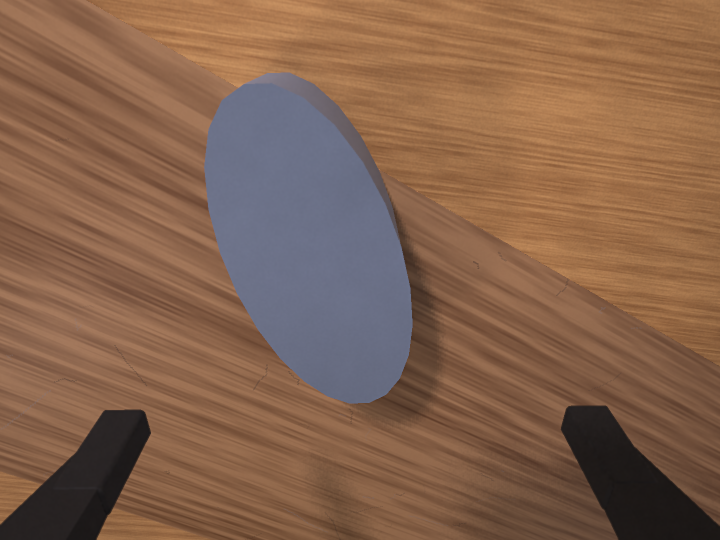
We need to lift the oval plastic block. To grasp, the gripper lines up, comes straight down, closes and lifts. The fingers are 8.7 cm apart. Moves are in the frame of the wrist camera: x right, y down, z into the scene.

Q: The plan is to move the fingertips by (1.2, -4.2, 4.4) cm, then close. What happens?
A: A finger hits the oval plastic block on the way in.

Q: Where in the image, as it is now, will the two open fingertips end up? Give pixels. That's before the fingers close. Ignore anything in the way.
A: (254, 237) and (540, 235)

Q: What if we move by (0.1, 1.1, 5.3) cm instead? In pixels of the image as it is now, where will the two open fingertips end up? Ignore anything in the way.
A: (226, 401) and (495, 399)

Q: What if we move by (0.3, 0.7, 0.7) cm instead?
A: (174, 444) and (561, 440)
